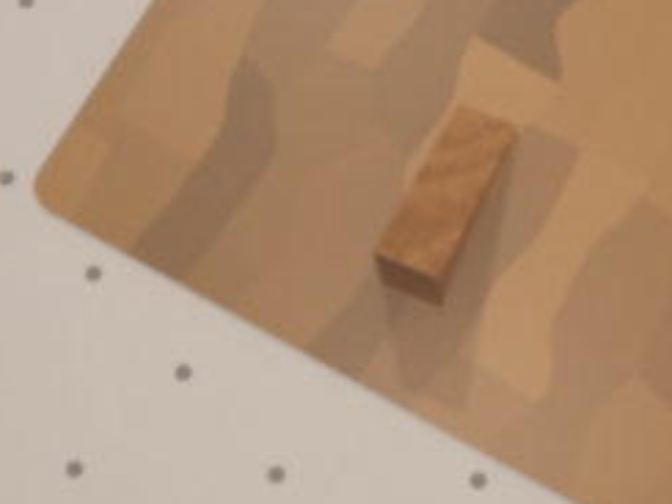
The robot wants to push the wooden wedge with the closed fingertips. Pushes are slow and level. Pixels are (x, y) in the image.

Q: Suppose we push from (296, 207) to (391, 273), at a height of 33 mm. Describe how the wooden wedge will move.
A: It slides, and turns counterclockwise by about 15° (seen from above).
